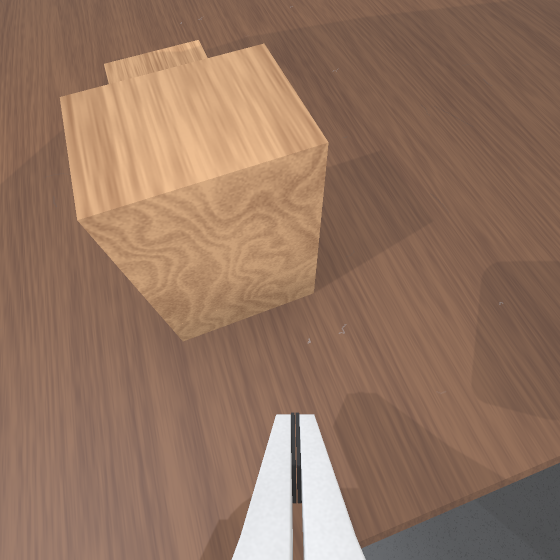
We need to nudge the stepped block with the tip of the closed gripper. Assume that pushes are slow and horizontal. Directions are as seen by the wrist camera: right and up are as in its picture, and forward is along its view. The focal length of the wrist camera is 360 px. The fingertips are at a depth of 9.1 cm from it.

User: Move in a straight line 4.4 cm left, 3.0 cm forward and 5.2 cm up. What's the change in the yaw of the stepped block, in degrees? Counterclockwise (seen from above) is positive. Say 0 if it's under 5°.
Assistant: -13

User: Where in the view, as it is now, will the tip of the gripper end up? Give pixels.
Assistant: [161, 237]

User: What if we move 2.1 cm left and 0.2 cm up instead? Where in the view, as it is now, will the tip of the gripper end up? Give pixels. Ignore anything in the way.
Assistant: [214, 424]
